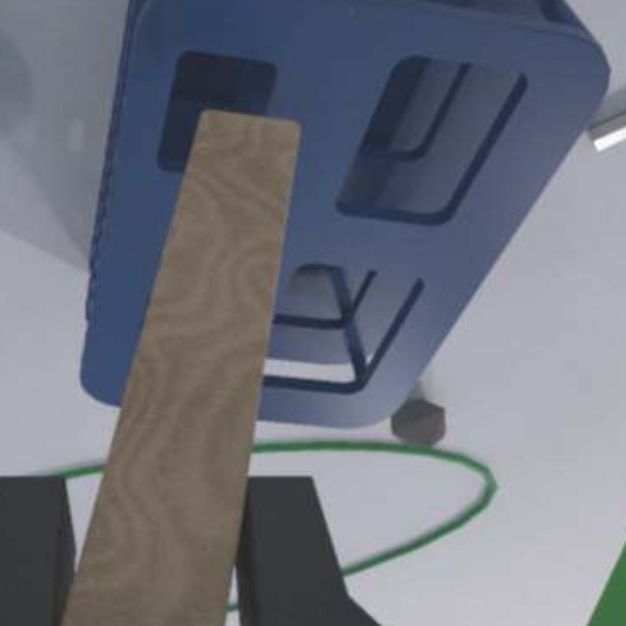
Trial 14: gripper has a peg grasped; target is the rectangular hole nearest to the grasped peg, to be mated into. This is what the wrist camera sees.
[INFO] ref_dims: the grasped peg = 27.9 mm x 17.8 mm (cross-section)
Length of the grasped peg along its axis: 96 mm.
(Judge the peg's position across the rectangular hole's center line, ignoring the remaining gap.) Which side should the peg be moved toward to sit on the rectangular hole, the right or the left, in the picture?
left
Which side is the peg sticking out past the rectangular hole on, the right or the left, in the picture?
right
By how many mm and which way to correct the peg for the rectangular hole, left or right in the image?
5.1 mm left
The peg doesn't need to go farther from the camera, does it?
Yes, it does.
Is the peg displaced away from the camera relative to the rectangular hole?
No
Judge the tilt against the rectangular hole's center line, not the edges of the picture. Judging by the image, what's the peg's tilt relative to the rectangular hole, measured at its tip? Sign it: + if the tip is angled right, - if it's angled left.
13.2°
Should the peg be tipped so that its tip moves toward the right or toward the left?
Its tip should move toward the left.
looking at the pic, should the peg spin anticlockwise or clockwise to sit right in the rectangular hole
clockwise
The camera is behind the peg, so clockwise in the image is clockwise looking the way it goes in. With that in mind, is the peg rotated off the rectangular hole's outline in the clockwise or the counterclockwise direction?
It's rotated off in the counterclockwise direction.
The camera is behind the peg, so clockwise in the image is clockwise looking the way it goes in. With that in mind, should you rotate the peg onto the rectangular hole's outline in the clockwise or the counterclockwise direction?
Rotate it in the clockwise direction.
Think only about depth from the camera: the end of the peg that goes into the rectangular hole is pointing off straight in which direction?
Toward the camera
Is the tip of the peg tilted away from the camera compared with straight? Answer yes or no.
no
